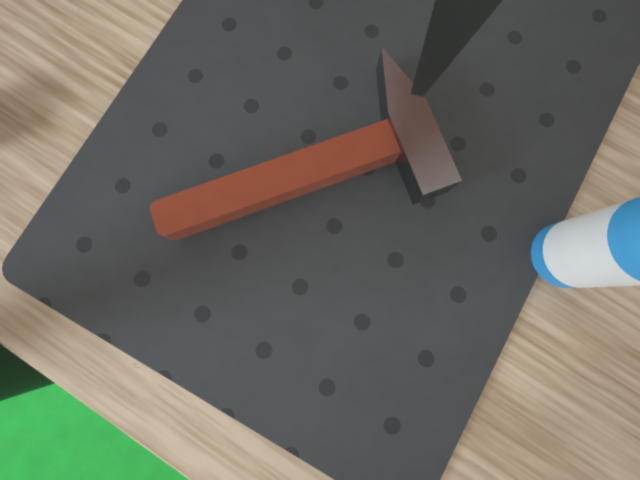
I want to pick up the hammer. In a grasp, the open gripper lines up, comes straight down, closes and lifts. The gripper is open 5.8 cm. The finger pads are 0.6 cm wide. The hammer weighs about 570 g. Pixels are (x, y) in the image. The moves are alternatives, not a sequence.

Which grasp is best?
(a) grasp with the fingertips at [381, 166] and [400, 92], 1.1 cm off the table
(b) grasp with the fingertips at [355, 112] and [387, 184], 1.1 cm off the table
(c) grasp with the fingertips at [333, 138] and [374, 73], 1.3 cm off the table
(b)
